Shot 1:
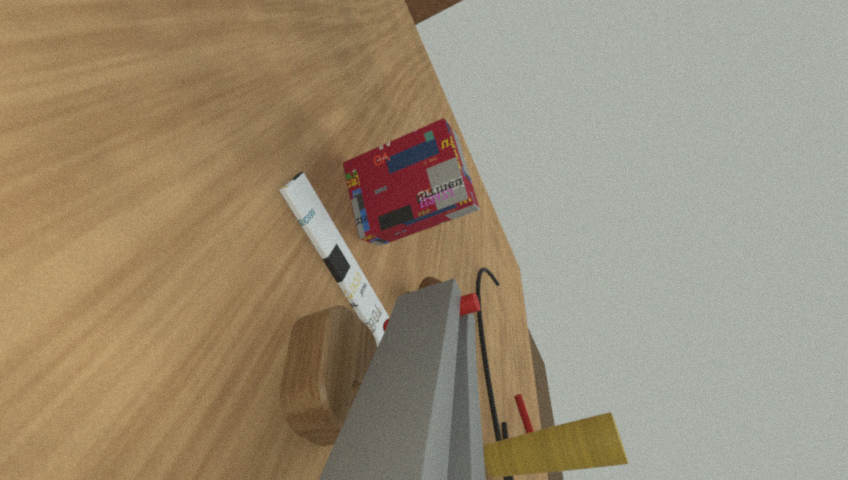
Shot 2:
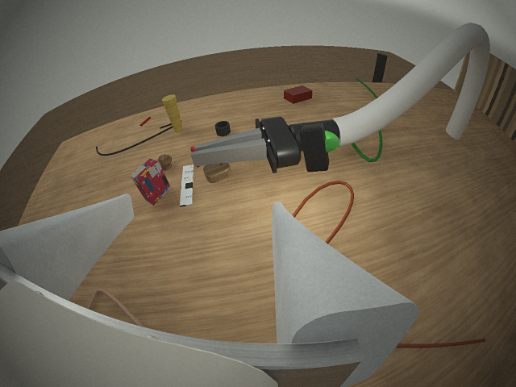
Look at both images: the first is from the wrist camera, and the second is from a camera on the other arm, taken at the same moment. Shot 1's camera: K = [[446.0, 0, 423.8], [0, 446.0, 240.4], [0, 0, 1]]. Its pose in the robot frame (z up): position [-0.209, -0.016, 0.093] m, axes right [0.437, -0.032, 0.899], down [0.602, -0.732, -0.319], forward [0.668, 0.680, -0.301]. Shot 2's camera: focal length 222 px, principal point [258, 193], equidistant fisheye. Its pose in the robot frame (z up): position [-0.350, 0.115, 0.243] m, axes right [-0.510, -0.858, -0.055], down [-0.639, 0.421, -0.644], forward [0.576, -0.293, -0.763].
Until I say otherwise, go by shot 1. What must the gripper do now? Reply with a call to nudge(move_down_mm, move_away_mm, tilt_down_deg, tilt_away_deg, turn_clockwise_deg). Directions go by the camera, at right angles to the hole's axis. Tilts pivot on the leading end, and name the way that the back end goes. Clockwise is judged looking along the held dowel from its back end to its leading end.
nudge(19.0, -28.2, 0, 0, 0)
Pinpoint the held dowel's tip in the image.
[384, 329]
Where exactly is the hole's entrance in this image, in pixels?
[359, 393]
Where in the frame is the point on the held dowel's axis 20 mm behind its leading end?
[430, 315]
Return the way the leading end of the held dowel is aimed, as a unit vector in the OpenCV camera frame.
[-0.90, 0.32, 0.30]
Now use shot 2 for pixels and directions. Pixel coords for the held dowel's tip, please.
[198, 166]
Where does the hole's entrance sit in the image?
[219, 163]
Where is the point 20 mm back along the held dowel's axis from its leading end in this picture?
[195, 157]
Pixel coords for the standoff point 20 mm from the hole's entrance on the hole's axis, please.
[217, 154]
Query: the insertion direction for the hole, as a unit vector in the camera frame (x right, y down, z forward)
[0.06, 0.64, 0.76]
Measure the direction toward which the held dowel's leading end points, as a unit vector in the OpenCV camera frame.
[0.06, 0.64, 0.76]
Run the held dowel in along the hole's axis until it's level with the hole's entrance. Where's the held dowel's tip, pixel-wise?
[198, 166]
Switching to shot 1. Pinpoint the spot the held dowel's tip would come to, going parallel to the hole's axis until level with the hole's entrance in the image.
[383, 329]
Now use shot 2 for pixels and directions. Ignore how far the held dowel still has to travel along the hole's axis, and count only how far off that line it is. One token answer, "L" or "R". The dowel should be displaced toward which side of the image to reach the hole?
R
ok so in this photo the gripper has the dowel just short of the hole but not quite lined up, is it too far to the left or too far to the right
too far to the left
